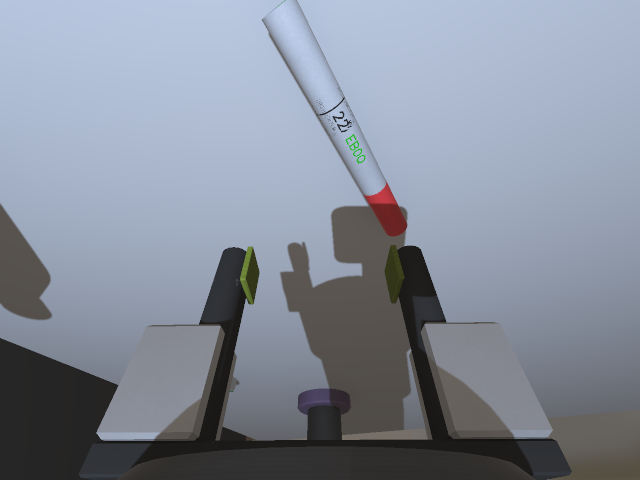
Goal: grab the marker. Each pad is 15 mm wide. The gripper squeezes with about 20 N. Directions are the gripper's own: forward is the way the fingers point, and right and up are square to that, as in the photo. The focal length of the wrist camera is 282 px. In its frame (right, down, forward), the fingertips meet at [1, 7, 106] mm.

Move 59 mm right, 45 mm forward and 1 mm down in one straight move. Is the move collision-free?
Yes.

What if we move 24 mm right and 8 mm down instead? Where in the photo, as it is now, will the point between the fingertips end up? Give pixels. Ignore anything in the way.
[382, 271]

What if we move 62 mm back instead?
[323, 472]
